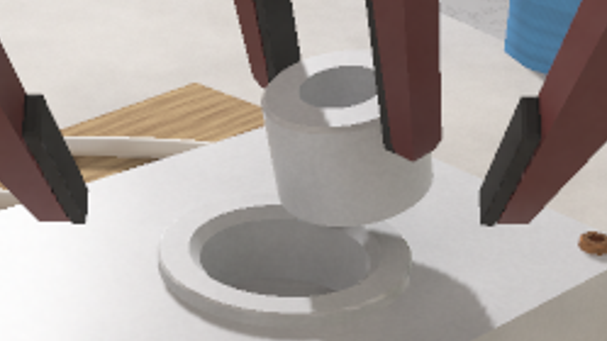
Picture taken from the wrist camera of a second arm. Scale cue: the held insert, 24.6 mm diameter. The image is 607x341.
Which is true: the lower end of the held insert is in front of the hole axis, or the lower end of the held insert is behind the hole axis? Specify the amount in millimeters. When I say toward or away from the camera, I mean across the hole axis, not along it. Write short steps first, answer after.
Bottom at (354, 181), hole at (285, 247)
Gap along the axis ≈ 7.1 mm
Pushed straight in, it lands at (352, 221)
Its miss has a component of 30.4 px away from the viewer
Scale that way ≈ 2.98 px/mm
Offset = 30.4 / 2.98 = 10.2 mm
=> behind, 10.2 mm
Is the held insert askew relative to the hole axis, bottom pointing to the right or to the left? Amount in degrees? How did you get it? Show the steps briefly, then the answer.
Bottom at (354, 181)
10 mm back along its center line: (347, 126)
If it were straight, that would be at (359, 122)
The difference has a component of 12.0 px to the left
At about 6.56 px/mm, that's 12.0 / 6.56 = 1.8 mm
Its top leans asin(1.8 / 10) = 10° that way, so its bottom points to the right
=> right, 10°
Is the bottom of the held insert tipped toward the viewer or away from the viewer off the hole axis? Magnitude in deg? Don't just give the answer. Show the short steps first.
Bottom at (354, 181)
10 mm back along its center line: (347, 126)
If it were straight, that would be at (359, 122)
The difference has a component of 3.5 px toward the viewer
At about 2.53 px/mm, that's 3.5 / 2.53 = 1.4 mm
Its top leans asin(1.4 / 10) = 8° that way, so its bottom points away from the viewer
=> away, 8°
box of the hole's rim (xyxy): [199, 209, 370, 291]
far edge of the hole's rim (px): (289, 209)
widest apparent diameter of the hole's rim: 171 px
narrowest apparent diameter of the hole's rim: 81 px
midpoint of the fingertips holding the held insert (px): (342, 116)
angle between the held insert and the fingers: 0°
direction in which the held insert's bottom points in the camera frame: [0.15, 0.81, 0.57]
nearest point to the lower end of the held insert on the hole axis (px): (287, 206)
